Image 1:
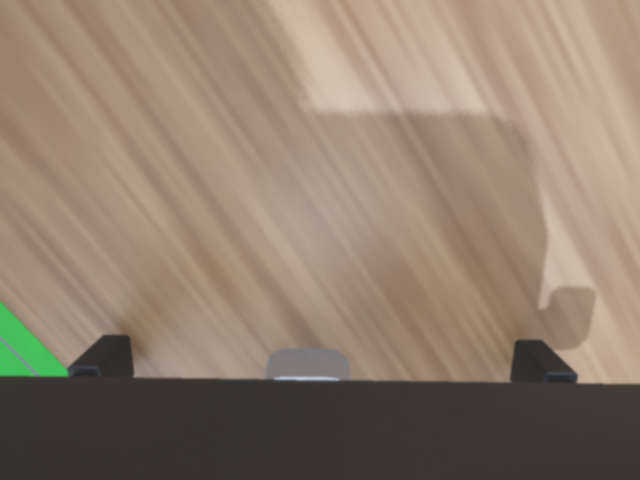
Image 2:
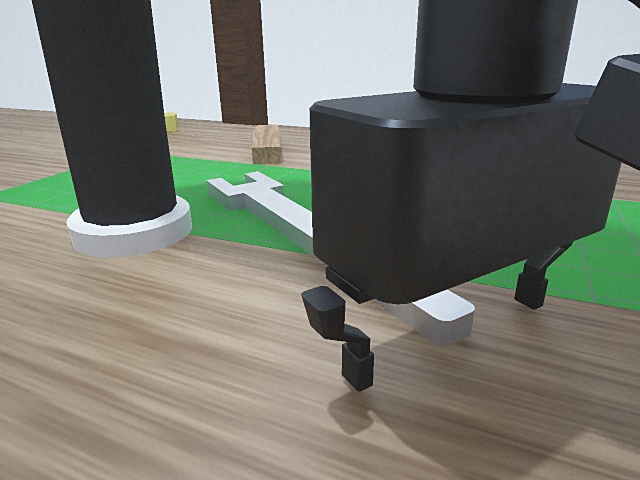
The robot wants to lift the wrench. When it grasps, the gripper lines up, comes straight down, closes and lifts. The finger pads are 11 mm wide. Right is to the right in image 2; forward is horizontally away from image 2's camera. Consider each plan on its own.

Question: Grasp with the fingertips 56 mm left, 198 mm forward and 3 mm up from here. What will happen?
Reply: A finger hits the wrench on the way in.

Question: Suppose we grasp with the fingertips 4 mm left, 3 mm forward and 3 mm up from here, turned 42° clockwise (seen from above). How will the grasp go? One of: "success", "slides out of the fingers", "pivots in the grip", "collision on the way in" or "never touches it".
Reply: slides out of the fingers

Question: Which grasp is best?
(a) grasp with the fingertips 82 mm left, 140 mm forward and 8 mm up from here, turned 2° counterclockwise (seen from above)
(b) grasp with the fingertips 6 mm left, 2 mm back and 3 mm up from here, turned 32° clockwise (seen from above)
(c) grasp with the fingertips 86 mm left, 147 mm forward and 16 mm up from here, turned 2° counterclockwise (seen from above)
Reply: (a)

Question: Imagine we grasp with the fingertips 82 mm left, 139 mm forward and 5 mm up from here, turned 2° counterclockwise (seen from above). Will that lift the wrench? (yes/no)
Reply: yes

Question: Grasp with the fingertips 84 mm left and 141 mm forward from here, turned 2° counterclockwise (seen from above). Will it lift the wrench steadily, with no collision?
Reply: Yes.
